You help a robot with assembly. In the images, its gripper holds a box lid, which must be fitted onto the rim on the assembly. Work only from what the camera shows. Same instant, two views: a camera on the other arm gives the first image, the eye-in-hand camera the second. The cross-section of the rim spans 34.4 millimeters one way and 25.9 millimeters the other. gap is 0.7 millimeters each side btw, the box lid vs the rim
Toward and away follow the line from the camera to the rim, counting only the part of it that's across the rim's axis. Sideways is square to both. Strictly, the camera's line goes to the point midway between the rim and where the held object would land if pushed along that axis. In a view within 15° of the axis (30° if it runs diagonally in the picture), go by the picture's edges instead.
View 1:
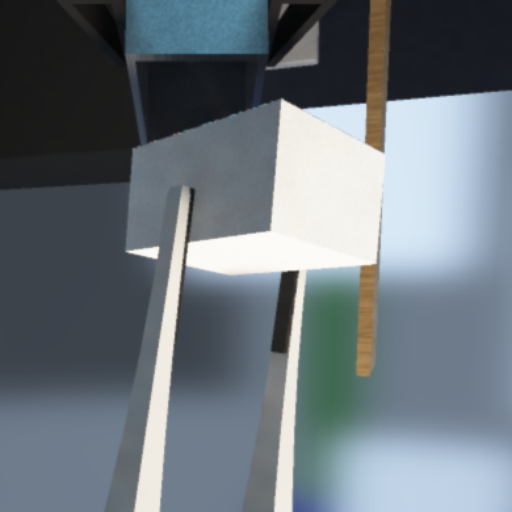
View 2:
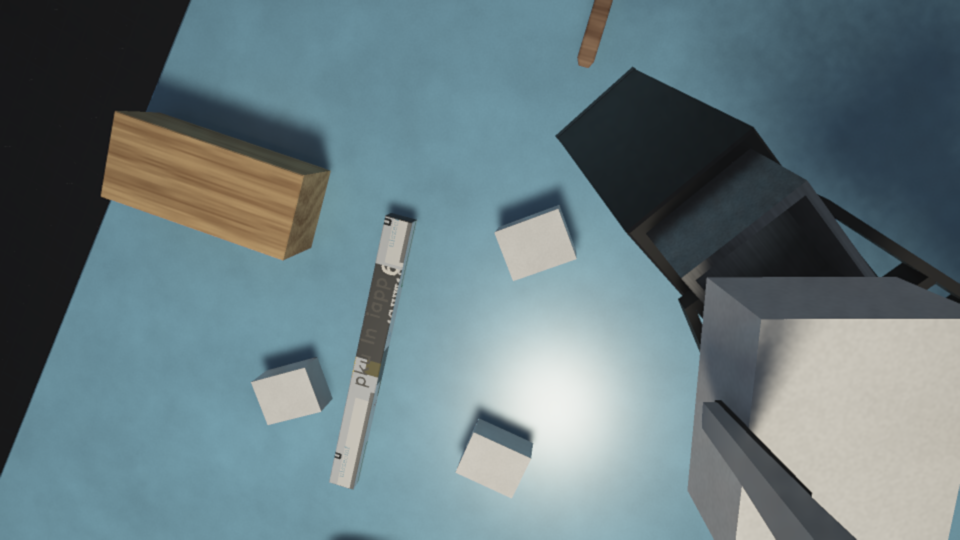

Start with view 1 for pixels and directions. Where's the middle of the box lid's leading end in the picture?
(255, 150)

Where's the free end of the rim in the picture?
(196, 107)

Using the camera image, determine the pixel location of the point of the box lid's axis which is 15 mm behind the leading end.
(249, 226)

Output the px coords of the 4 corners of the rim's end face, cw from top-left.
(125, 53), (268, 53), (252, 149), (141, 149)

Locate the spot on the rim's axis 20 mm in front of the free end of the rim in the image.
(196, 199)

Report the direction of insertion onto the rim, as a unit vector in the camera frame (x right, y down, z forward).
[0.00, -0.99, 0.12]

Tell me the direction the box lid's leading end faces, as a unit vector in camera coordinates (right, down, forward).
[0.08, -1.00, -0.04]

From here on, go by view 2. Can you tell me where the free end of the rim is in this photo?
(793, 294)

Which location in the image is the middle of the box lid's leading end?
(786, 387)

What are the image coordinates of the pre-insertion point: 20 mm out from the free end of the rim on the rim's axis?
(858, 353)

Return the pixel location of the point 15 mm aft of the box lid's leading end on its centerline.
(832, 431)

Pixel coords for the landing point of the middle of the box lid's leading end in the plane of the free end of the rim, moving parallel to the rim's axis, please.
(754, 350)

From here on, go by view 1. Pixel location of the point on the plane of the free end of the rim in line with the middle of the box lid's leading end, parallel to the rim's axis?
(254, 93)

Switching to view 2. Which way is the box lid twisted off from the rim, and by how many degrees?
Clockwise, 43°

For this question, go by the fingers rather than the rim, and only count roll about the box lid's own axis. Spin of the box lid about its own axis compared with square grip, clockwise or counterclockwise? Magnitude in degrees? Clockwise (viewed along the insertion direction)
0 degrees

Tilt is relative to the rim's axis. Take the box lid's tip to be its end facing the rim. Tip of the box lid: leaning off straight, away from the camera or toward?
Away

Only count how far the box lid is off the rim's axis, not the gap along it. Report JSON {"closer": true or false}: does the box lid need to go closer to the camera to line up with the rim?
{"closer": true}

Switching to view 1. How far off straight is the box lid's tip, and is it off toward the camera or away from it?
9°, toward the camera

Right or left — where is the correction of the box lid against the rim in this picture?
Left
